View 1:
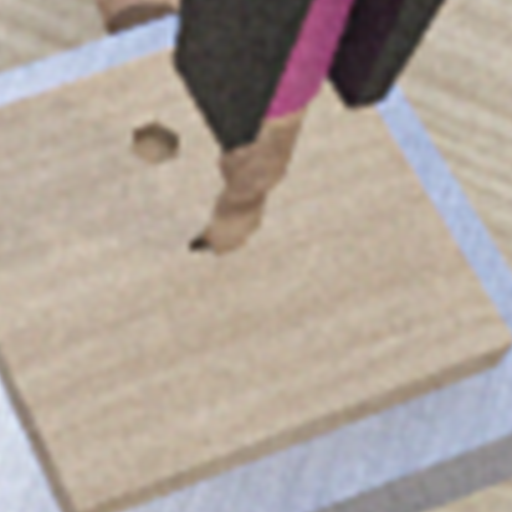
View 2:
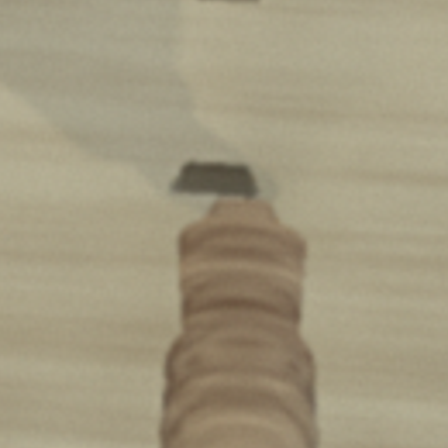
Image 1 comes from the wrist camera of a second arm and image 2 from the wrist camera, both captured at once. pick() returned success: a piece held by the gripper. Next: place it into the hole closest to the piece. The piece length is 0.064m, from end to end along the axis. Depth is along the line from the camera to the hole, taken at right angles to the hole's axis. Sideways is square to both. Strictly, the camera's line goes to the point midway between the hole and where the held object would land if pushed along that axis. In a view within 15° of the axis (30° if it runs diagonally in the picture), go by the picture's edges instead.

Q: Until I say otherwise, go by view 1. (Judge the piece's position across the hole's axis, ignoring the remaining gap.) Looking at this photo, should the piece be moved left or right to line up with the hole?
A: It should be moved left.
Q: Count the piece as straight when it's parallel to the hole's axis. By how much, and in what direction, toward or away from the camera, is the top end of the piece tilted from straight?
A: 2° away from the camera
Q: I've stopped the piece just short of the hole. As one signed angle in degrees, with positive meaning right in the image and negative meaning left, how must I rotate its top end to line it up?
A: 2°
